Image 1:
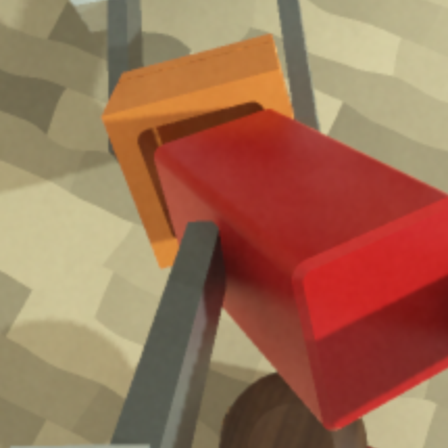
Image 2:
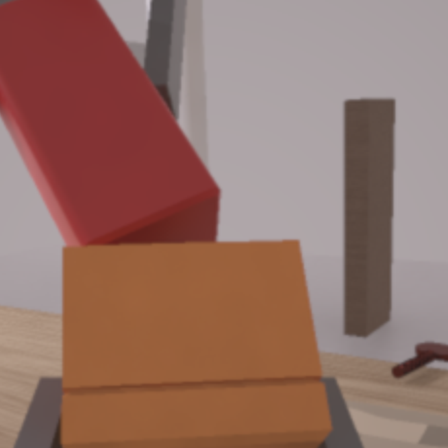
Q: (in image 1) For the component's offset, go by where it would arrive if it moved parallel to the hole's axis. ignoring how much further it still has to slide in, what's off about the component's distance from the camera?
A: it's too close
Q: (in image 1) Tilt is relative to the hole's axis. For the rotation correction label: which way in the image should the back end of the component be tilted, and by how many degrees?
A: Left, 21.9°
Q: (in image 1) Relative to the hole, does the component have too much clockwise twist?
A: Yes.
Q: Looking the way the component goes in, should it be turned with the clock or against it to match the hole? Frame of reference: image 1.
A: Against it
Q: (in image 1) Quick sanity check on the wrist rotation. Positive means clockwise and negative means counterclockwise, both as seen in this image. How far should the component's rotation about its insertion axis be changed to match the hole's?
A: -4.1°
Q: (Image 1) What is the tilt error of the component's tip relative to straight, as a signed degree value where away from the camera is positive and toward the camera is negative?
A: +7.4°
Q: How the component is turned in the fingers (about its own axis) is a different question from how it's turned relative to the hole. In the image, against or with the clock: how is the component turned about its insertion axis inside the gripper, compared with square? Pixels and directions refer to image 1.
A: against the clock
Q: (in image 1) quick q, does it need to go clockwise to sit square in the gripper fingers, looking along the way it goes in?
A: yes
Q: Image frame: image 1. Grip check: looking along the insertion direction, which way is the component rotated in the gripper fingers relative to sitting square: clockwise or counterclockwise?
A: Counterclockwise
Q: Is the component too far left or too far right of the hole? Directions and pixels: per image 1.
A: right
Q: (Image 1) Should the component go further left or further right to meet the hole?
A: left
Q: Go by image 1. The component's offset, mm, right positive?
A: 3.0 mm
